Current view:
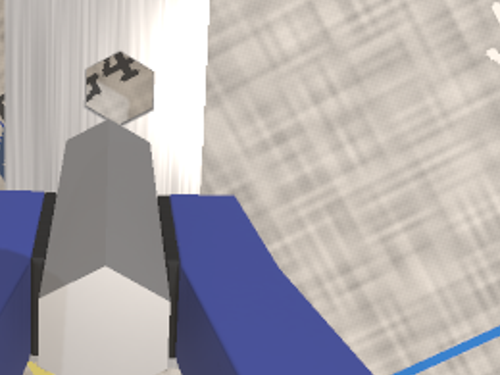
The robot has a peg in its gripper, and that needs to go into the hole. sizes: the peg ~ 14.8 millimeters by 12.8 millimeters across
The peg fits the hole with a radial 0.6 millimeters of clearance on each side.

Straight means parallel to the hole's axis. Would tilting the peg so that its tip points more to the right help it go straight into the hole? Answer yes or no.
yes

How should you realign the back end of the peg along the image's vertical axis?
Tilt it up

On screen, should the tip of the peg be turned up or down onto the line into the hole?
down
